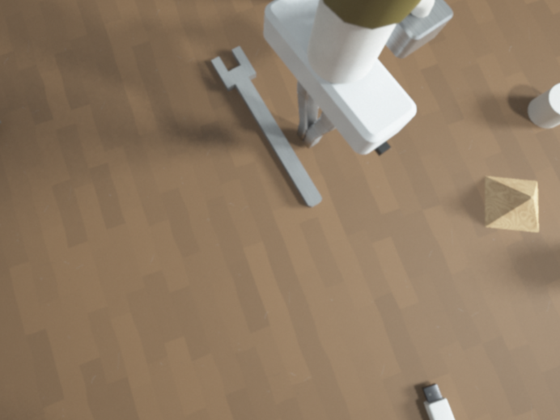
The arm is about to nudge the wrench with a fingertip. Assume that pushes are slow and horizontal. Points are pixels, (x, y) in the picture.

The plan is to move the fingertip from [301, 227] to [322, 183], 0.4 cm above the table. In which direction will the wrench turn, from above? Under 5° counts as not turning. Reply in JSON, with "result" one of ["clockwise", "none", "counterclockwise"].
{"result": "counterclockwise"}

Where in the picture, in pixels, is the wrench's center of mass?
[265, 120]

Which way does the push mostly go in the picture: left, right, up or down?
up
